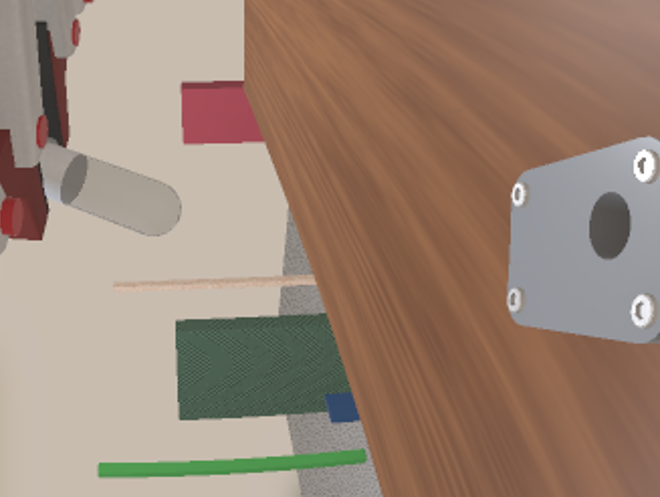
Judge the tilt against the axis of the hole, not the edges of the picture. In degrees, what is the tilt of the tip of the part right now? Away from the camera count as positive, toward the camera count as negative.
-14°

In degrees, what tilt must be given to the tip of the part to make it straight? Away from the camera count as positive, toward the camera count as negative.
+14°

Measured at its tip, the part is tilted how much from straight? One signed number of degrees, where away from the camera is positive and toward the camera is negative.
-14°

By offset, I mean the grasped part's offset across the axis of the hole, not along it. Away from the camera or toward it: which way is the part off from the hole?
away

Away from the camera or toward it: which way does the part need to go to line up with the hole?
toward

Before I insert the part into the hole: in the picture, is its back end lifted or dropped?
Lifted

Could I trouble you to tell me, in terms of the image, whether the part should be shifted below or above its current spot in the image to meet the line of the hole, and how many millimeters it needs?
Above, 6.0 mm
